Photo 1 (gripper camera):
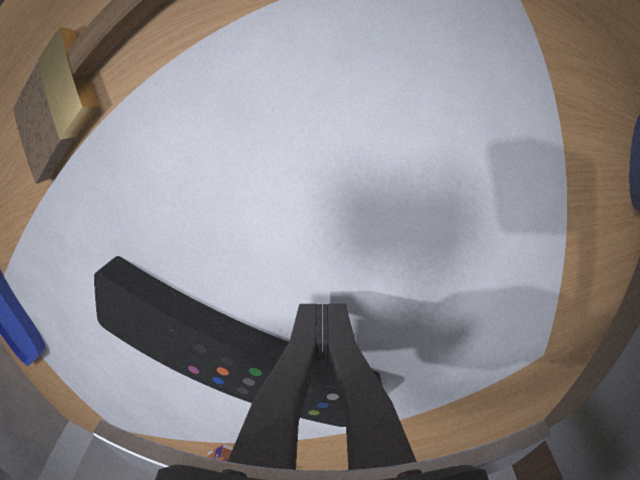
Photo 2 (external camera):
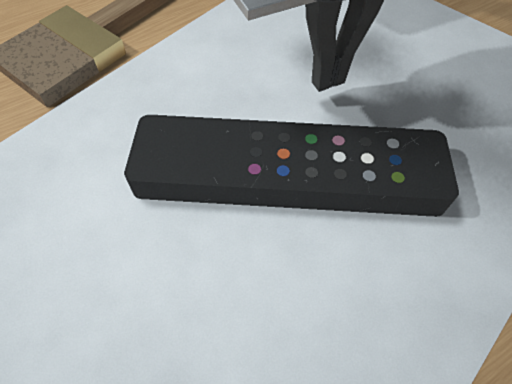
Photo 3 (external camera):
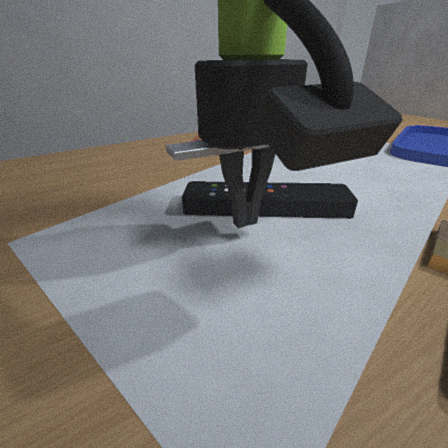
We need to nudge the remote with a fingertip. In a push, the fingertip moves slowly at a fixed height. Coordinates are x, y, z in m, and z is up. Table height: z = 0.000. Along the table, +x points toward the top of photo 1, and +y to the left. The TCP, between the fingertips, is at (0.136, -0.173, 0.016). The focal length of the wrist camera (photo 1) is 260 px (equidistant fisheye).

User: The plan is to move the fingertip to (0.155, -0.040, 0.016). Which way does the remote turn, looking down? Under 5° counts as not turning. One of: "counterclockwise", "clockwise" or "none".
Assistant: none

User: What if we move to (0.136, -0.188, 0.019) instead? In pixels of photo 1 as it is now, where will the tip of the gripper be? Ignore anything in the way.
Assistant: (358, 318)

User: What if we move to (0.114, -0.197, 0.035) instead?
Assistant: (376, 375)

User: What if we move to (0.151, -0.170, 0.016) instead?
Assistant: (314, 283)
